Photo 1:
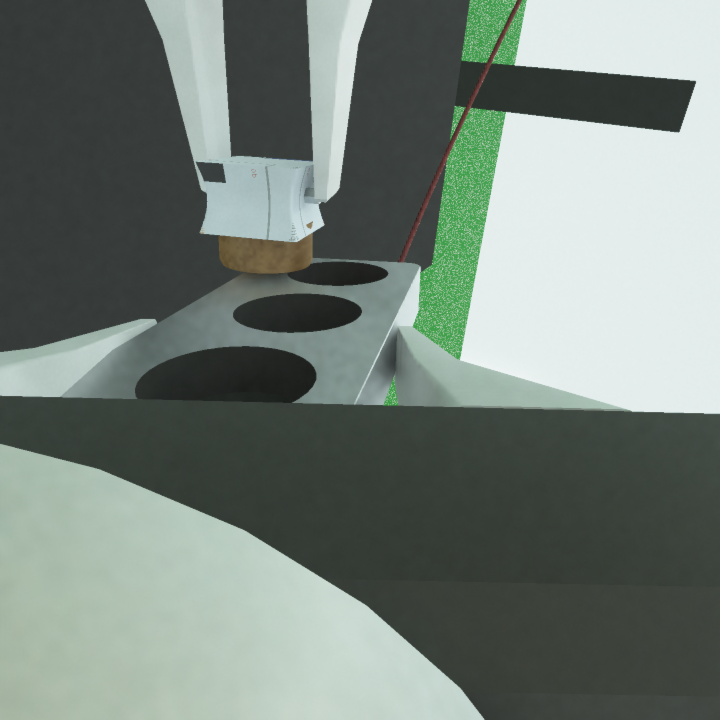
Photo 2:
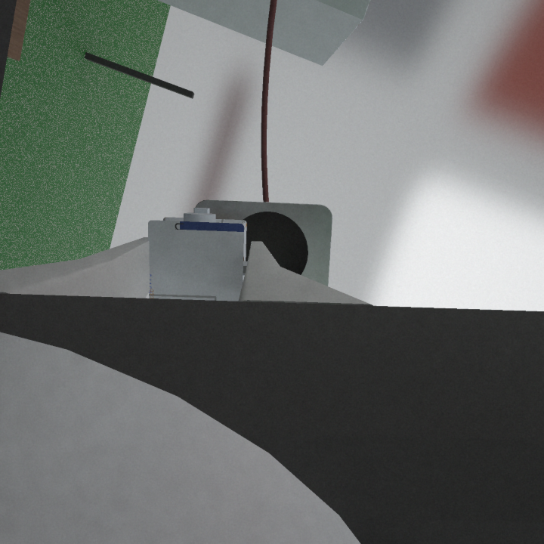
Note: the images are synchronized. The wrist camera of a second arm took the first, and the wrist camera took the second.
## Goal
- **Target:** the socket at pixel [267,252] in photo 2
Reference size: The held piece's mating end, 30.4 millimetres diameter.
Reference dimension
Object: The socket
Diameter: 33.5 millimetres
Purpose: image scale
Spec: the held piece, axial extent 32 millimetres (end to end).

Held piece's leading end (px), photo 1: (266, 262)
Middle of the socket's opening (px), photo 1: (337, 272)
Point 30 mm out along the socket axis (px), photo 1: (337, 177)
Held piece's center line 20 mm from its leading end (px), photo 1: (265, 200)
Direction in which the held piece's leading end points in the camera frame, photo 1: [-0.05, 0.92, 0.40]
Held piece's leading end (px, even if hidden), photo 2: (208, 257)
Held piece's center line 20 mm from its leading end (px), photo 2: (201, 265)
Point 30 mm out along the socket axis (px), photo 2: (264, 263)
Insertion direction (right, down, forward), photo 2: [0.02, -0.17, 0.99]
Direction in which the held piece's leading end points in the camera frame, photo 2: [-0.02, -0.18, 0.98]
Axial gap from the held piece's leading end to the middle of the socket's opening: 2.8 mm
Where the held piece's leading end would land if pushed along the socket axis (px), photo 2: (209, 256)
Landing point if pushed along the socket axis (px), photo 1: (267, 270)

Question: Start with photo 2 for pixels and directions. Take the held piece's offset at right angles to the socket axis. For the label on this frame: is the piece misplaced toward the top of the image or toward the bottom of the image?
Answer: Bottom

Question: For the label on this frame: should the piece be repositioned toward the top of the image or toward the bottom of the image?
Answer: Top

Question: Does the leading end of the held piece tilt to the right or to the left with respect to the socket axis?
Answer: Left

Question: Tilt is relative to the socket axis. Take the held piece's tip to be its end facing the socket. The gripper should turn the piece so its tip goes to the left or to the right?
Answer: So the tip goes to the right.

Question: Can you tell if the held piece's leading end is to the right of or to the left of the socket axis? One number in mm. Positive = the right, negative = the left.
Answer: -23.9

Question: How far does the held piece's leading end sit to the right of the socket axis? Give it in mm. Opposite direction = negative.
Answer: -23.9

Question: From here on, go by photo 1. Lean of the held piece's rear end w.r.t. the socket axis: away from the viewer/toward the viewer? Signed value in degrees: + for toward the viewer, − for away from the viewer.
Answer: 1.2
